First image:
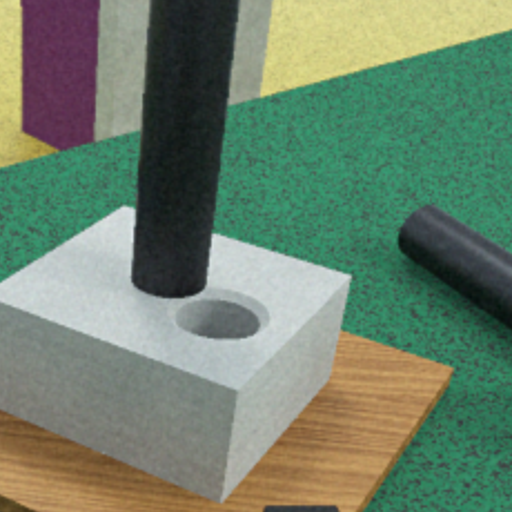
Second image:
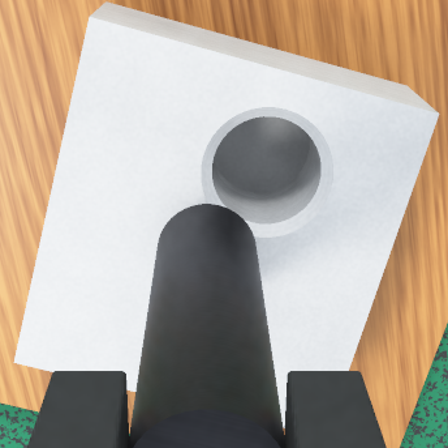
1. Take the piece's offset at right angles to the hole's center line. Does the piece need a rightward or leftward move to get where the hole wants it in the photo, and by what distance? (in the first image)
Rightward, 12.2 mm

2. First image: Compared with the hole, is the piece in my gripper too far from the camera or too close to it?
It's too far from the camera.

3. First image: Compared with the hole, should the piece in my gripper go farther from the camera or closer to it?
It should go closer to the camera.

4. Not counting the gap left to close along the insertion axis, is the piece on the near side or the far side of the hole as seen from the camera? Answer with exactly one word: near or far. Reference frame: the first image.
far
